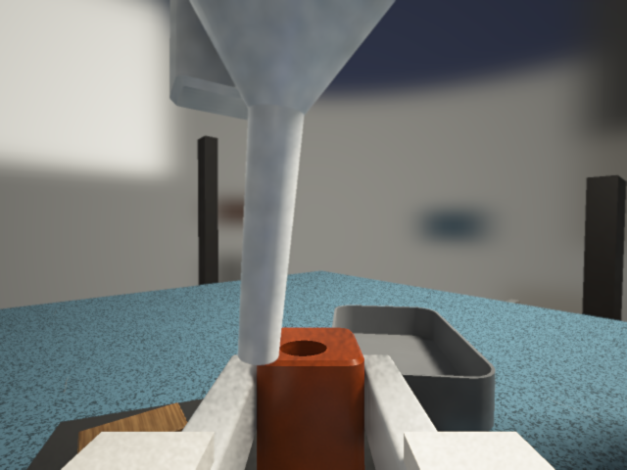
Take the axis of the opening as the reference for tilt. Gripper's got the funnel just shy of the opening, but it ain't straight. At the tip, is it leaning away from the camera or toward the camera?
Away
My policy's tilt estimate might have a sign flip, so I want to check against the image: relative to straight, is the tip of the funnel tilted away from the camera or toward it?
The tip is tilted away from the camera.
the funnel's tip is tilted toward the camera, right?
no
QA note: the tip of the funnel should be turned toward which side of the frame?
Right
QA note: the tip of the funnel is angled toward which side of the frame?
Left
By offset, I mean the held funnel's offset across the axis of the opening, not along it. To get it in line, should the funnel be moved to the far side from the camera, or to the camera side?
To the far side from the camera, 60.3 mm.
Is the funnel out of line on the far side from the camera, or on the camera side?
On the camera side, 60.3 mm.
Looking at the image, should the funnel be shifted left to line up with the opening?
No
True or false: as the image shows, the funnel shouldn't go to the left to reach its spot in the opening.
True
